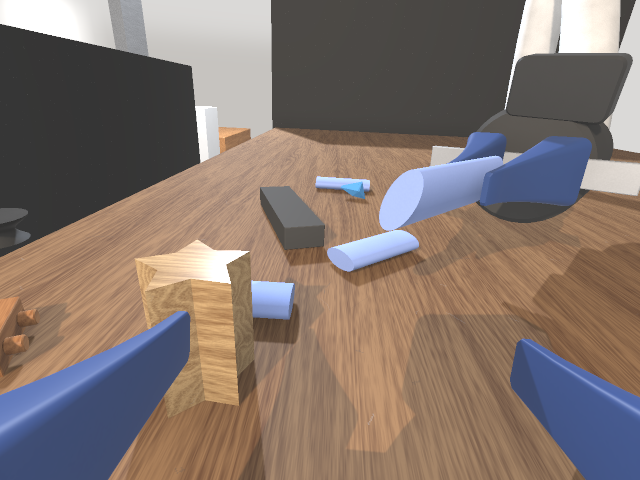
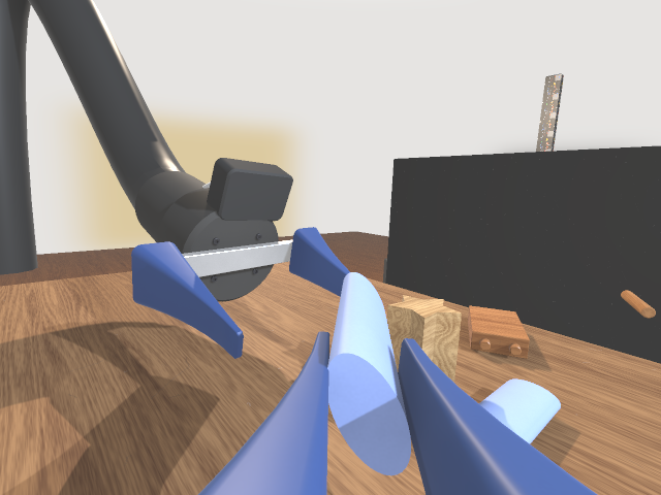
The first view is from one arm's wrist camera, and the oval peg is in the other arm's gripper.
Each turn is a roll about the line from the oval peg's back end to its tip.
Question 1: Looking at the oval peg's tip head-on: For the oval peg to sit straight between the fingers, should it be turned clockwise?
no
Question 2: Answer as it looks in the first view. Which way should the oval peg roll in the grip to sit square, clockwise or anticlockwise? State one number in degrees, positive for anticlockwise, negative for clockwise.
+29
